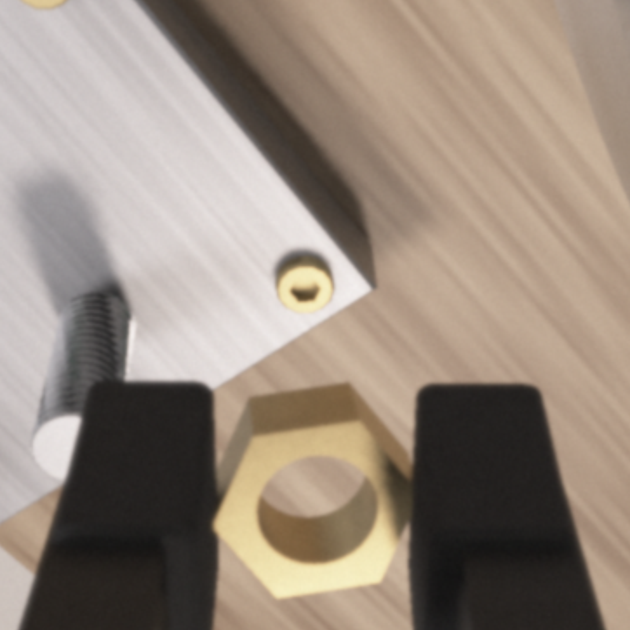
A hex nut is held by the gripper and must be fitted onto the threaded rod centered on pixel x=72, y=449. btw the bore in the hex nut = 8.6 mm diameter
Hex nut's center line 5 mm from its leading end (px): (315, 498)
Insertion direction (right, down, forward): [-0.03, -0.45, 0.89]
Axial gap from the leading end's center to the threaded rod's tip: 0.022 m
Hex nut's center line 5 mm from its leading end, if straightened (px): (311, 508)
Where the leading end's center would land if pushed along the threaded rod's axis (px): (303, 312)
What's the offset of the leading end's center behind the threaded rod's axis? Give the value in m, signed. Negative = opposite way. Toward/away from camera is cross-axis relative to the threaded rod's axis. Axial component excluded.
-0.017
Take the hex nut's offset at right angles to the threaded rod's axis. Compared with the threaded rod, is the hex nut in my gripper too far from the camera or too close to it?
It's too close to the camera.
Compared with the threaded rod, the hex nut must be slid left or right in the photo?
Left
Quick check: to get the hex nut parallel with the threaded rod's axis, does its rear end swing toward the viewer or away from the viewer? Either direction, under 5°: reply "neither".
Away
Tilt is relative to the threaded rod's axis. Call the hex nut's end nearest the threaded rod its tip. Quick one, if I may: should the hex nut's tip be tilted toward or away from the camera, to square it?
Toward
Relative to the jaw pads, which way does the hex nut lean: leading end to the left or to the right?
Left
